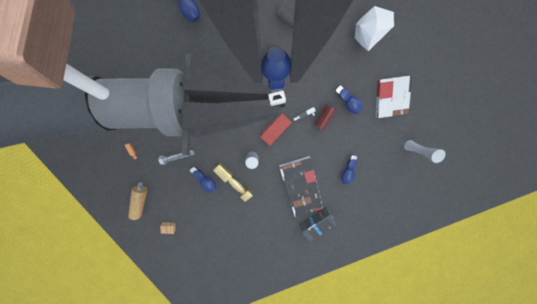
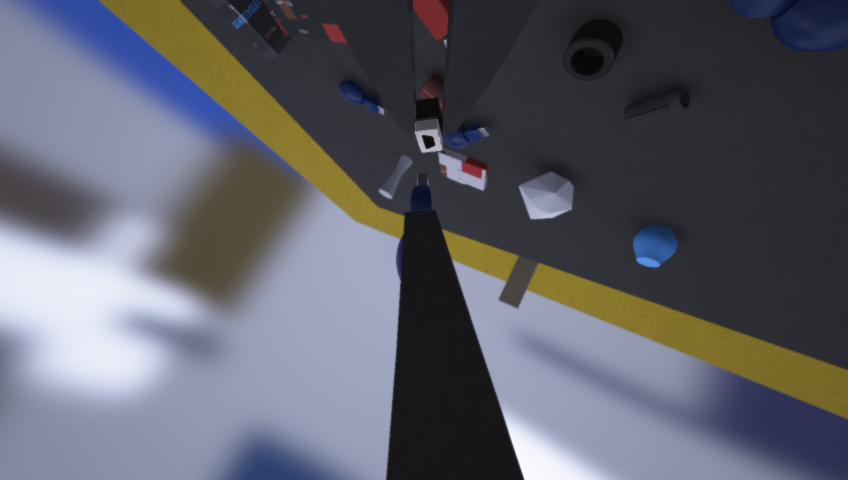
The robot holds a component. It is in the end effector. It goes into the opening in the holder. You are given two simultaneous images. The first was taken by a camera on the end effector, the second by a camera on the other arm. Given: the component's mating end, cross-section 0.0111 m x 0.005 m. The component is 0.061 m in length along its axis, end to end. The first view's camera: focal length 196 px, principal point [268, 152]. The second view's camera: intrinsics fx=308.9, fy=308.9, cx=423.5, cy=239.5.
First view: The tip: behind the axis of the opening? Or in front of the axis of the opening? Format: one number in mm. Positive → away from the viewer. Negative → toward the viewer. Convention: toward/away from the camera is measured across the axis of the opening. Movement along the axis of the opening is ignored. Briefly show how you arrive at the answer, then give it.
The first view: tip at [276, 89], opening at [277, 97]
The second view: tip at [423, 177], opening at [429, 141]
Let g be the gap along the axis, d the offset away from the first view's camera, and s the offset to the right in the first view
s ≈ -0.9 mm
In the first view it looks 7.6 mm out along the axis: 0.4 g + 0.92 d = 7.6
In the second view it looks 18.5 mm out along the axis: 0.78 g + 0.63 s = 18.5
Solving: g = 24.4 mm, d = -2.4 mm
So: -2.4
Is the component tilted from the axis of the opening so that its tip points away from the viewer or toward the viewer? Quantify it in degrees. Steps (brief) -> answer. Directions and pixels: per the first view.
Tip at [276, 89]
50 mm back along its center line: [276, 63]
If it were straight, that would be at [275, 62]
The difference has a component of 0.5 px toward the viewer
At about 1.11 px/mm, that's 0.5 / 1.11 = 0.5 mm
Its tail end leans asin(0.5 / 50) = 1° that way, so its tip points away from the viewer
So: 1 degree away
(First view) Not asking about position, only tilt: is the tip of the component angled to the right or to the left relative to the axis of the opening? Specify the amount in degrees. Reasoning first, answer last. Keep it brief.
Tip at [276, 89]
50 mm back along its center line: [276, 63]
If it were straight, that would be at [275, 62]
The difference has a component of 0.6 px to the right
At about 1.2 px/mm, that's 0.6 / 1.2 = 0.5 mm
Its tail end leans asin(0.5 / 50) = 1° that way, so its tip points to the left
So: 1 degree left
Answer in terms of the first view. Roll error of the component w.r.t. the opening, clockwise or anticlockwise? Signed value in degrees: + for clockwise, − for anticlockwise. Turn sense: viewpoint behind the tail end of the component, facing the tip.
+7
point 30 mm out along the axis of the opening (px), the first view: [276, 85]
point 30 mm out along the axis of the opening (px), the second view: [427, 187]
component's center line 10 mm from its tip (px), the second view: [422, 194]
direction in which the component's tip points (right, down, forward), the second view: [0.04, -0.93, 0.35]
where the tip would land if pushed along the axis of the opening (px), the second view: [424, 140]
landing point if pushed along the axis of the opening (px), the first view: [276, 99]
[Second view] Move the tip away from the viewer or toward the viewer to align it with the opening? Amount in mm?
0.9 mm away
